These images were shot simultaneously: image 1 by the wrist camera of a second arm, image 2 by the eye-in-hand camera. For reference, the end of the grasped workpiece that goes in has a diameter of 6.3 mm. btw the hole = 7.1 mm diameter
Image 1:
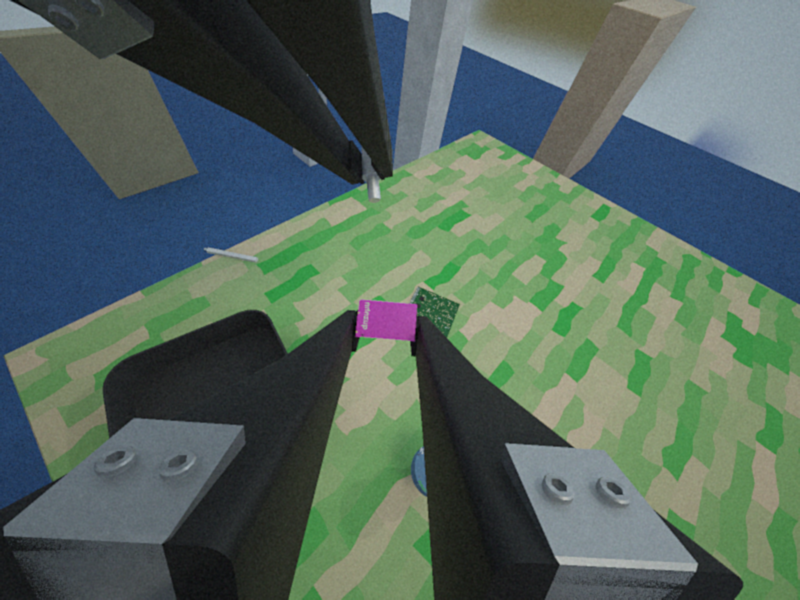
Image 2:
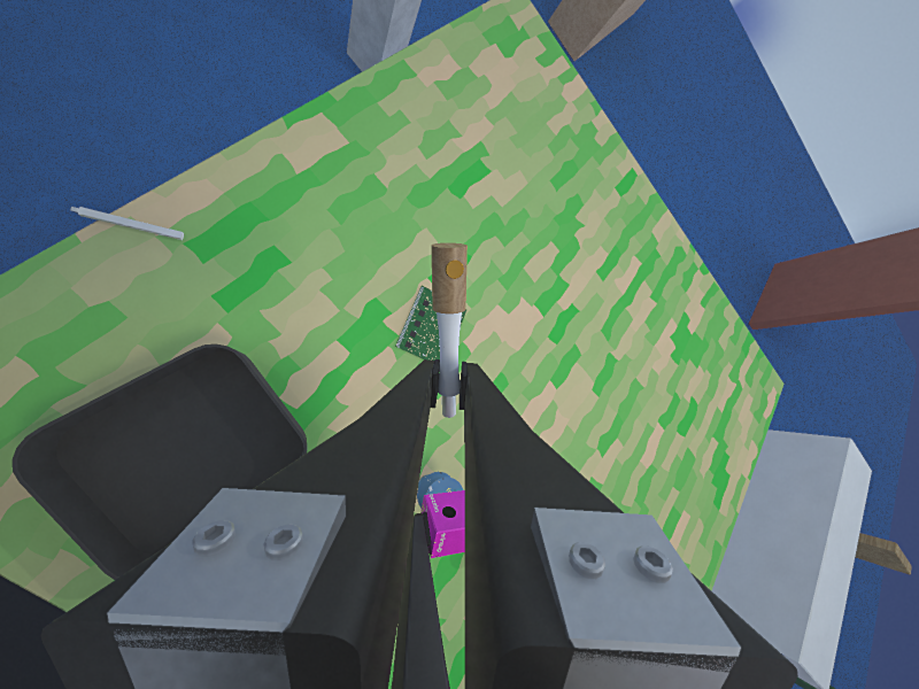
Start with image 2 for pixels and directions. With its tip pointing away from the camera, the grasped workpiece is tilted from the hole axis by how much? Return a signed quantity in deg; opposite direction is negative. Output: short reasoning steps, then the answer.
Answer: If it were straight, the grasped workpiece would be seen about 60° from end-on
It's seen about 54° from end-on
Its rear end leans 60 - 54 = 6° towards the camera, so its tip points away from the camera
Answer: +6
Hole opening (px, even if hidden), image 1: (381, 303)
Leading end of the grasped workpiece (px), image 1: (374, 200)
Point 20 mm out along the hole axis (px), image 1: (385, 261)
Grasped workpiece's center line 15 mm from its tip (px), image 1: (371, 172)
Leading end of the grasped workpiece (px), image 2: (449, 413)
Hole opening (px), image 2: (449, 512)
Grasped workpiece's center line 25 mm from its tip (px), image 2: (449, 363)
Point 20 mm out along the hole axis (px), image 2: (456, 479)
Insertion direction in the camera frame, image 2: [-0.19, 0.93, 0.32]
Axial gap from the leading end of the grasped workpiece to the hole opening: 52.8 mm
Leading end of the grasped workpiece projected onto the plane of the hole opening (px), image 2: (430, 505)
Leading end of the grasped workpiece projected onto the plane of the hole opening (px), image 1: (364, 303)
